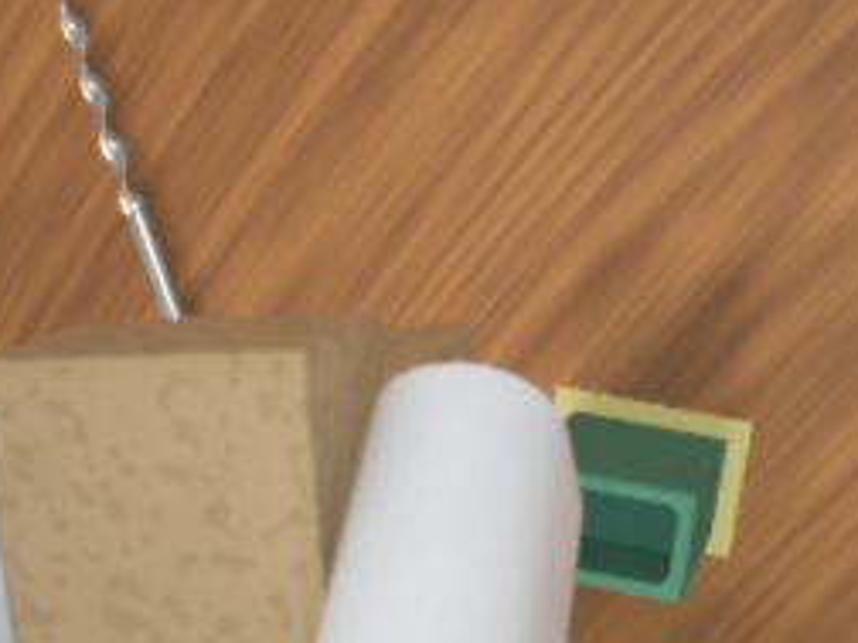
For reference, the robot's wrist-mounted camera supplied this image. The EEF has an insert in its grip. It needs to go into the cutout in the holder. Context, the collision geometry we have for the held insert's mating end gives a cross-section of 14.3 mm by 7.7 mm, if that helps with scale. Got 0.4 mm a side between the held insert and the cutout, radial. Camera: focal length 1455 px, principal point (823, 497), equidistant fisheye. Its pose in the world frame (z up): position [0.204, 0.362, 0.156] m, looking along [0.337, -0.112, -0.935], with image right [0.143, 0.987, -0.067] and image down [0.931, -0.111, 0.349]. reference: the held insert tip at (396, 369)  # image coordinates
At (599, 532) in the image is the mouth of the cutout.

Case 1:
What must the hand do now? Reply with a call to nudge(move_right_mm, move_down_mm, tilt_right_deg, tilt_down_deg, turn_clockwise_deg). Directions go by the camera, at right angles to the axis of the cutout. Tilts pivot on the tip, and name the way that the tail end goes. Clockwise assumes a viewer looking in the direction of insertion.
nudge(13.1, 19.7, -3, -1, 11)

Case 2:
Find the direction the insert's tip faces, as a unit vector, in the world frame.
[0.07, -0.08, -0.99]

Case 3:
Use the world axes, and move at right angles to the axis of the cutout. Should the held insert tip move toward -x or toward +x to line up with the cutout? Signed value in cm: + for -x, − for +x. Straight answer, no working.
-2.12

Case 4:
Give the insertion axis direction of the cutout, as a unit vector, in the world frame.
[0.10, -0.03, -0.99]

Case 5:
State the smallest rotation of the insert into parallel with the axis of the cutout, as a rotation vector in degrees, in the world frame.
[3, -2, 0]

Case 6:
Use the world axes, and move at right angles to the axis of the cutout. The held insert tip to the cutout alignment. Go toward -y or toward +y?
+y

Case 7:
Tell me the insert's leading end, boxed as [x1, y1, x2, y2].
[315, 322, 480, 414]

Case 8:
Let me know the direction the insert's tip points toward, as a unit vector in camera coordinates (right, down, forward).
[0.00, -0.27, 0.96]

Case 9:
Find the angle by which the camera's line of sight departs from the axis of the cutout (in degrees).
20

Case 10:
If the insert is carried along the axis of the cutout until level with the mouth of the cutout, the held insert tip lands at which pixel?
(462, 336)

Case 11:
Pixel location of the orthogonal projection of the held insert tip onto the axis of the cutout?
(555, 594)
